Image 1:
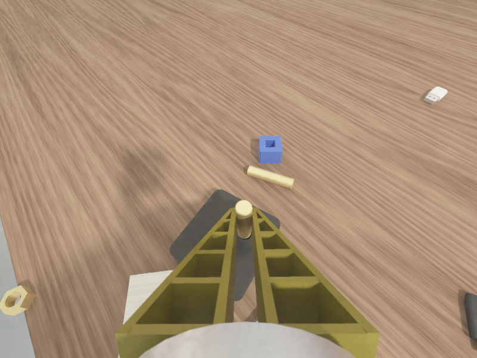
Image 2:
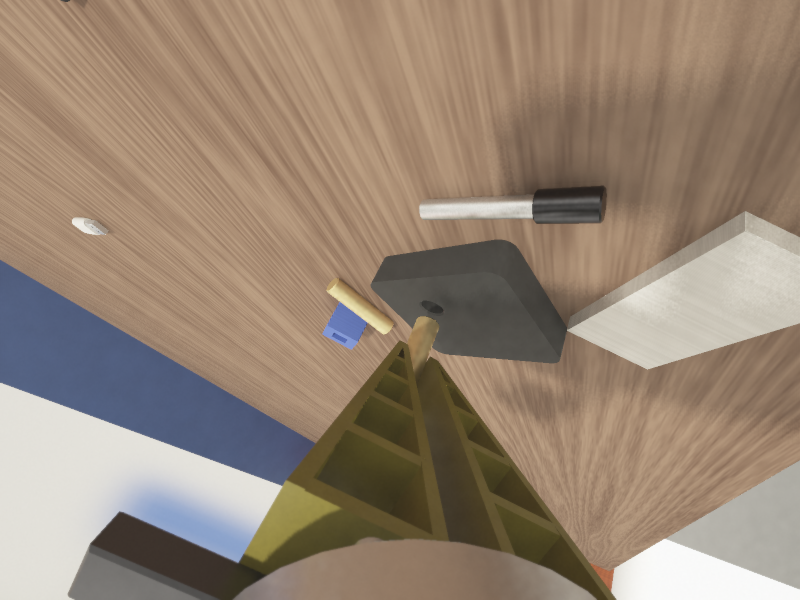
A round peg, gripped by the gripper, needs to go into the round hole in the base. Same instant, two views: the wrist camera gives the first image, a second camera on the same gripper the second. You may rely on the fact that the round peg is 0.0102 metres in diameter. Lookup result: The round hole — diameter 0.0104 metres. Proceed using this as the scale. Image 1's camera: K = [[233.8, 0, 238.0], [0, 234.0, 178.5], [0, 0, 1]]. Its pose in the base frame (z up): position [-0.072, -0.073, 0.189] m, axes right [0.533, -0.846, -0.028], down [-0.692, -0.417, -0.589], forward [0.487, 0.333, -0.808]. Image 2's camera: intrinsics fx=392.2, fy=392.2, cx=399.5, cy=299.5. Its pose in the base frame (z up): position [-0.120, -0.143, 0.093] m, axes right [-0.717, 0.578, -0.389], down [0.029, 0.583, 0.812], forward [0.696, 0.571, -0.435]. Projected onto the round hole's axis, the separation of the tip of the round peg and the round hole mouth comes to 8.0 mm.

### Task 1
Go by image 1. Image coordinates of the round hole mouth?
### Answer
(244, 232)
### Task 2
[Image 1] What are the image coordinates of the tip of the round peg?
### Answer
(244, 232)
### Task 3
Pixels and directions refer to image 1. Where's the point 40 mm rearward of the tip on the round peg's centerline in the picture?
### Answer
(243, 210)
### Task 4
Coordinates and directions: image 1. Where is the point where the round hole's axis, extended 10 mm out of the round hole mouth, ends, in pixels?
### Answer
(244, 227)
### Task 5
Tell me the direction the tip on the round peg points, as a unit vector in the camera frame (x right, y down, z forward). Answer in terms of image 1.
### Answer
[0.03, 0.52, 0.85]
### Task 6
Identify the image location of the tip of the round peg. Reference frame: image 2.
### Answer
(428, 322)
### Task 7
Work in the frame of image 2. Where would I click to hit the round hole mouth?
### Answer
(431, 308)
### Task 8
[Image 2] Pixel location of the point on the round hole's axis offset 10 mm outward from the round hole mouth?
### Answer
(423, 327)
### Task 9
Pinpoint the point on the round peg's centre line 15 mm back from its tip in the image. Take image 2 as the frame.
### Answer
(416, 352)
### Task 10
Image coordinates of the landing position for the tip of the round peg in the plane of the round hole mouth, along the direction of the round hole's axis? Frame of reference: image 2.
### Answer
(435, 306)
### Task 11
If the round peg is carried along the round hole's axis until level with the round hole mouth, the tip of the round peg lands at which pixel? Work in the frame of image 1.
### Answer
(244, 236)
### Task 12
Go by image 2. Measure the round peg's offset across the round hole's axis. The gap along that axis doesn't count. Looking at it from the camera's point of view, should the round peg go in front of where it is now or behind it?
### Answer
behind
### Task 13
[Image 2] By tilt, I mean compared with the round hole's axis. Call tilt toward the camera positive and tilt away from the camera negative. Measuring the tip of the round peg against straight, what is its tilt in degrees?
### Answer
-5°
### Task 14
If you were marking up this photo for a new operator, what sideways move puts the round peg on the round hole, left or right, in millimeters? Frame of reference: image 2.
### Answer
Left, 1.1 mm
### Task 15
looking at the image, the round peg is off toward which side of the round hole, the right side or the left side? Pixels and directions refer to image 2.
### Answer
the right side
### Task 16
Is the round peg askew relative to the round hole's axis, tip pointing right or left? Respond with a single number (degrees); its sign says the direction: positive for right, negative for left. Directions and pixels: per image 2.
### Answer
-1
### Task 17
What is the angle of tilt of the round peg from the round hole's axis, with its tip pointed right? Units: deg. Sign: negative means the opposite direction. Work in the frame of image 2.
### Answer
-1
